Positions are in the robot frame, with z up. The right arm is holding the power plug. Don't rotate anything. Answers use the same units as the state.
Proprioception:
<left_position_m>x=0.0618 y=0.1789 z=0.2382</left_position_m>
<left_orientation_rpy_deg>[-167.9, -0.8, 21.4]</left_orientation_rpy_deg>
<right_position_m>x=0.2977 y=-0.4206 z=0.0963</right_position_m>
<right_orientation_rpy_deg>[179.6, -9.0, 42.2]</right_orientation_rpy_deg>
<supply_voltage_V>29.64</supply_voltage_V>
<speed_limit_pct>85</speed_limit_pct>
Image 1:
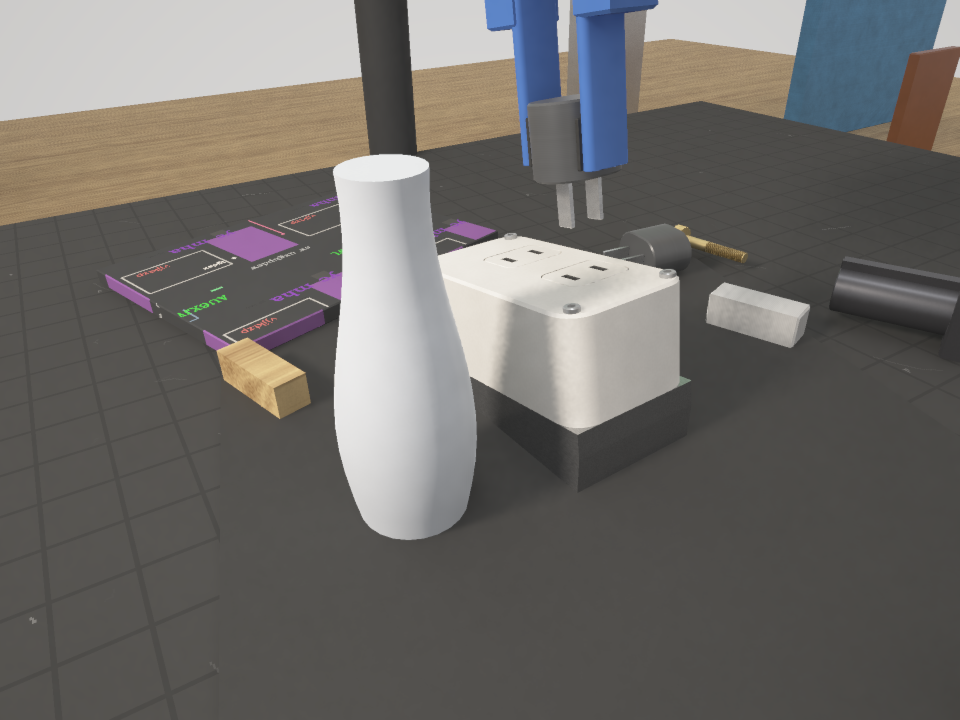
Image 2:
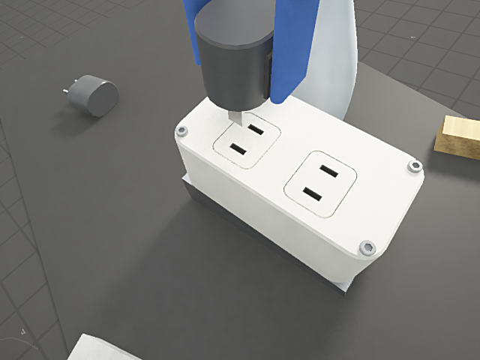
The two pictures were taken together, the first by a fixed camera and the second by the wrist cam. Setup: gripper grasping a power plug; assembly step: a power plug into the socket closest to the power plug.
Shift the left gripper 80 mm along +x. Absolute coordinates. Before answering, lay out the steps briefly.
Now at x=0.0618 y=0.1789 z=0.2382
Move by x=0.0800 y=0.0000 z=0.0000
x: 0.0618 + 0.0800 = 0.1418
y: 0.1789 + 0.0000 = 0.1789
z: 0.2382 + 0.0000 = 0.2382
Answer: x=0.1418 y=0.1789 z=0.2382
